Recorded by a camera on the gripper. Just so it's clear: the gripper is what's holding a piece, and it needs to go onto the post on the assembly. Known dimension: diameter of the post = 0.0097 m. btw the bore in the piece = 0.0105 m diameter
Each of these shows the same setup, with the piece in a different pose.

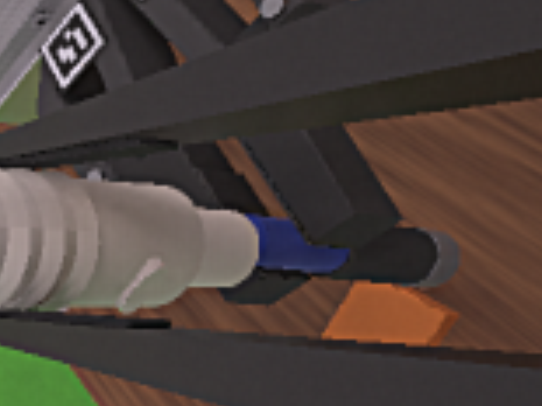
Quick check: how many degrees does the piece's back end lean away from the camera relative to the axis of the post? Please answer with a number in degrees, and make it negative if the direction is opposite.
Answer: -1.1
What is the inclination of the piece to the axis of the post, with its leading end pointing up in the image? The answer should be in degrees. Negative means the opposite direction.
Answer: +2.2
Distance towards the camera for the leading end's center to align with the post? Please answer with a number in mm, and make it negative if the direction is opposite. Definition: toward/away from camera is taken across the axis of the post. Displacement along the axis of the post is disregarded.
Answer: -1.2
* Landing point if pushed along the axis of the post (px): [246, 251]
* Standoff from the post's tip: 6.1 mm

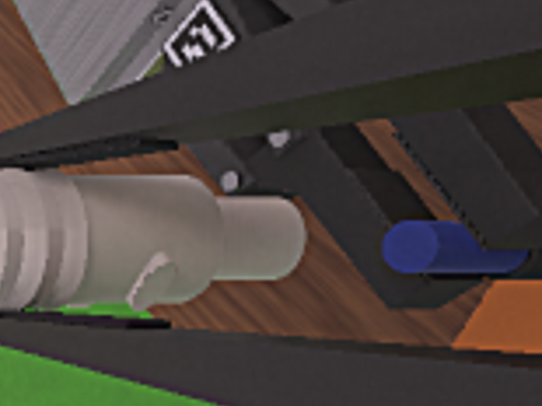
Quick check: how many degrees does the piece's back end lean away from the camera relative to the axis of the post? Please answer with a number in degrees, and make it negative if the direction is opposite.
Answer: +6.7
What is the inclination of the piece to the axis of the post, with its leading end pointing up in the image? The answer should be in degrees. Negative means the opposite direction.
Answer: +1.4
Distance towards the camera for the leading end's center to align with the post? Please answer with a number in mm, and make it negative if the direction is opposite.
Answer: +1.8
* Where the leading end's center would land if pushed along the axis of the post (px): [399, 241]
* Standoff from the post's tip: 30.0 mm

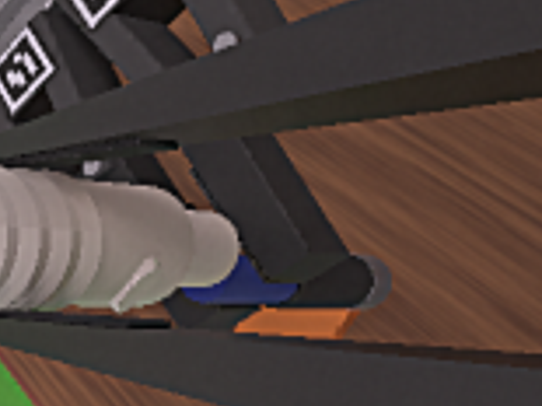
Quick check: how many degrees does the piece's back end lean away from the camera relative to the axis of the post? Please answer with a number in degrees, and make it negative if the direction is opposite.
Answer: 0.0
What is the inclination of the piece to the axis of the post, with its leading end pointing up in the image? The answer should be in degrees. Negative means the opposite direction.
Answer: 0.0
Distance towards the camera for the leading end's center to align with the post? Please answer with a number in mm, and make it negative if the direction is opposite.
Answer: -0.4
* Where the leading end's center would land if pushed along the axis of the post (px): [207, 249]
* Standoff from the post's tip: 1.5 mm

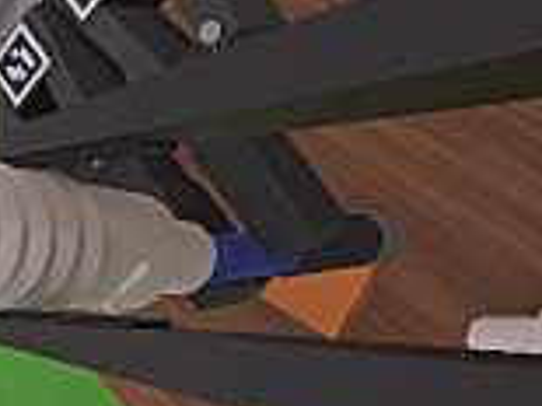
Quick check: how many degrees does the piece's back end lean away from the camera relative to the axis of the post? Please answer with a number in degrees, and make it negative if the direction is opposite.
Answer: -9.3
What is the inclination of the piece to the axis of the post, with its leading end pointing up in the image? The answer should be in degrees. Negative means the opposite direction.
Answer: -7.6
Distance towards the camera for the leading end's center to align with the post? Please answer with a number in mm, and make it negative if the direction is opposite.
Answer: -0.9
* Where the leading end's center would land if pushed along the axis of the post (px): [212, 253]
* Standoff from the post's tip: 9.7 mm

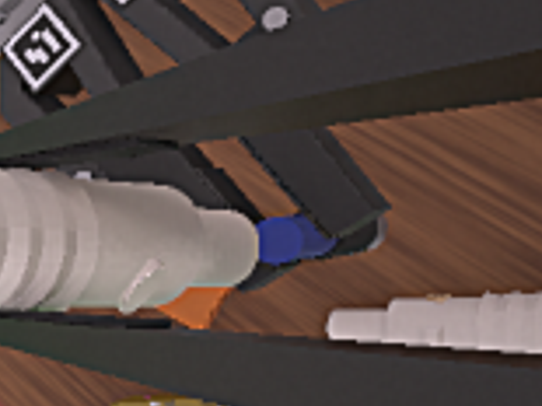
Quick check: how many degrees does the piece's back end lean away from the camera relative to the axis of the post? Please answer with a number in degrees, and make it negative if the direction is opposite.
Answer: +16.8
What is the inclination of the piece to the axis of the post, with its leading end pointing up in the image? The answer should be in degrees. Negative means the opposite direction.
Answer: -8.2
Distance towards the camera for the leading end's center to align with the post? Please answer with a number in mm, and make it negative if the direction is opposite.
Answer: +0.1
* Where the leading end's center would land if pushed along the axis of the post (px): [275, 241]
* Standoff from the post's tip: 26.8 mm

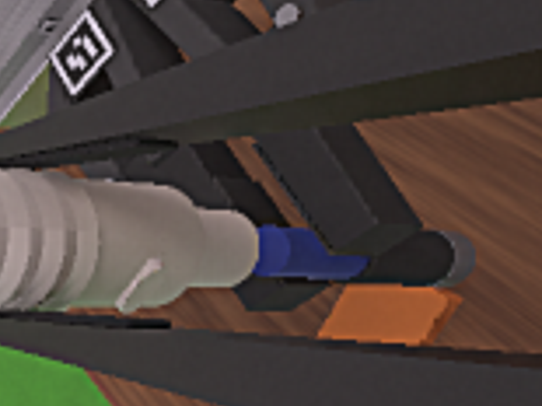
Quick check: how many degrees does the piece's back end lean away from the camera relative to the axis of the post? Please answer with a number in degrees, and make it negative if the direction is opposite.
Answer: 0.0
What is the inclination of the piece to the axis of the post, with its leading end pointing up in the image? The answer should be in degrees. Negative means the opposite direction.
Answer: 0.0
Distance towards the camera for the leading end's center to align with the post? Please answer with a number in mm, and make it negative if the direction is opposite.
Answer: 0.0
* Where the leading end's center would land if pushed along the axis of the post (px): [265, 251]
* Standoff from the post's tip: 11.3 mm

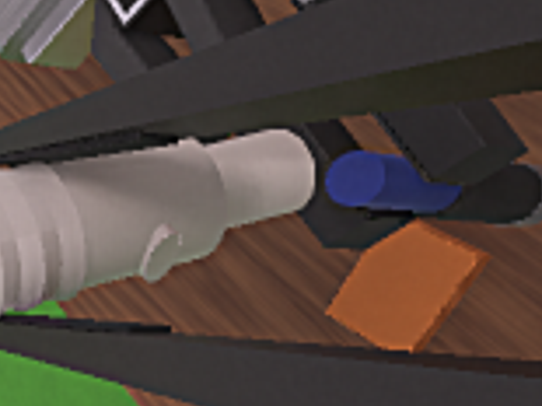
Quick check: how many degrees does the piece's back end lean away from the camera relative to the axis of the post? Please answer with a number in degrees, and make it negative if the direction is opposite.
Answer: +15.3
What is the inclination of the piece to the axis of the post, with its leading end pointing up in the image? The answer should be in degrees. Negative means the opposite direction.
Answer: +18.7
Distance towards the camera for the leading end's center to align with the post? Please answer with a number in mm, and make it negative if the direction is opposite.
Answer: +1.7
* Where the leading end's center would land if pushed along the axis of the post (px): [345, 176]
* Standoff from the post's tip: 17.1 mm

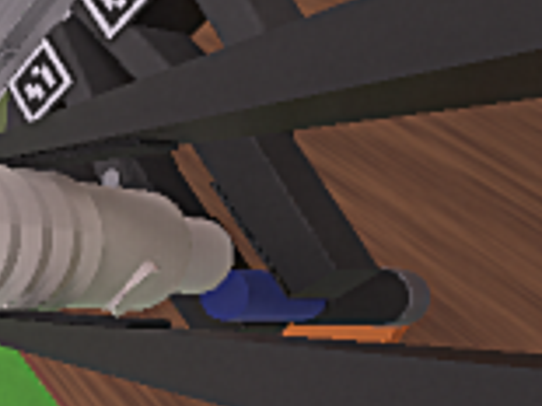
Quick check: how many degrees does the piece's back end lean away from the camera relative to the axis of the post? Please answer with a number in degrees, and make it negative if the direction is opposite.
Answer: -4.1
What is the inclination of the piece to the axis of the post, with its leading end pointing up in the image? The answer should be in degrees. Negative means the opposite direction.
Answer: -1.6
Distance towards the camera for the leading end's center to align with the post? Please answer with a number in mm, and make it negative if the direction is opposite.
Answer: +5.6
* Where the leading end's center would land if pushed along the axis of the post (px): [198, 256]
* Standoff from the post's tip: 0.7 mm
